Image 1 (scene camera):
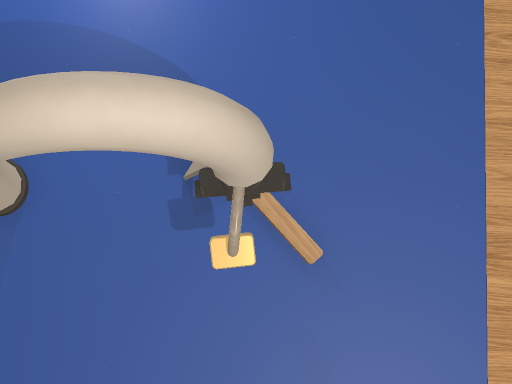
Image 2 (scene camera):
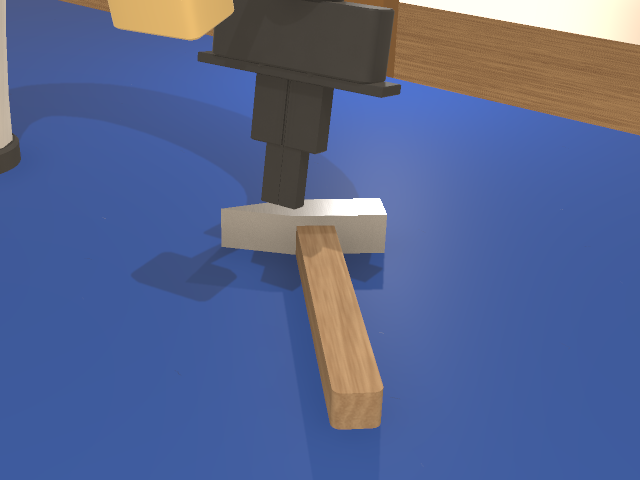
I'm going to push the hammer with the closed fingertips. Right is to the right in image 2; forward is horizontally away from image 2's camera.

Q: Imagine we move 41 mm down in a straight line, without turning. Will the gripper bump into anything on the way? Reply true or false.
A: false
